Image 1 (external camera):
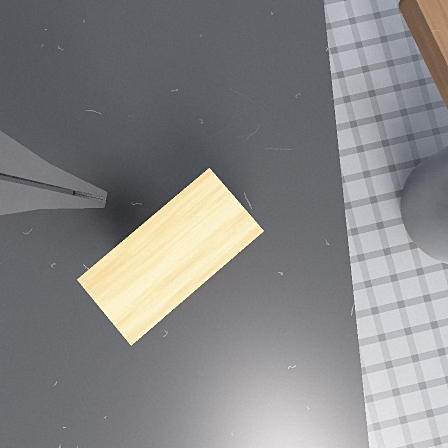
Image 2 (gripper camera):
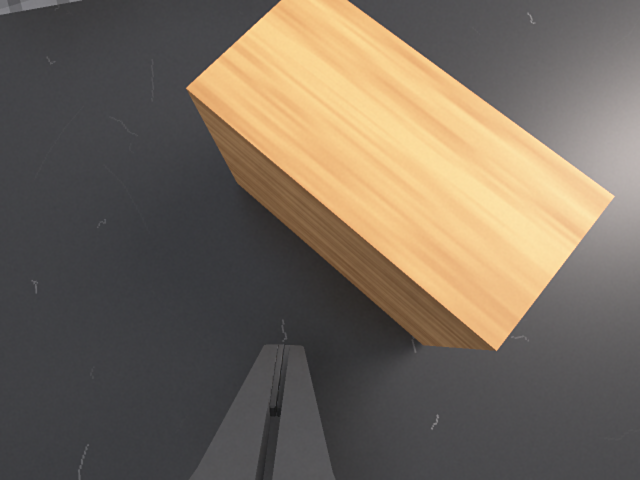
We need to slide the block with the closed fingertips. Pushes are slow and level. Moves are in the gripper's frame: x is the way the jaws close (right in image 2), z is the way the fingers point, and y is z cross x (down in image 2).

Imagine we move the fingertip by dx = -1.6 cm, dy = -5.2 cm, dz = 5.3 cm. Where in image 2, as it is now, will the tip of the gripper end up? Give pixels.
[248, 108]

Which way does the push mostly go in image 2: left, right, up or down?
up

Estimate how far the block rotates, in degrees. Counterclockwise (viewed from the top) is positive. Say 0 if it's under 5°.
-15

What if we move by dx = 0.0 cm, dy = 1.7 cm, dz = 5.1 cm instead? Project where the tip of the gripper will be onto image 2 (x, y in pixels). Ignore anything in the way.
[297, 282]

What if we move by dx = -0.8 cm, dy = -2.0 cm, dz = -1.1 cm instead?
[242, 322]

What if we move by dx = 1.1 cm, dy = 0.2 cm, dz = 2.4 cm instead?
[325, 299]
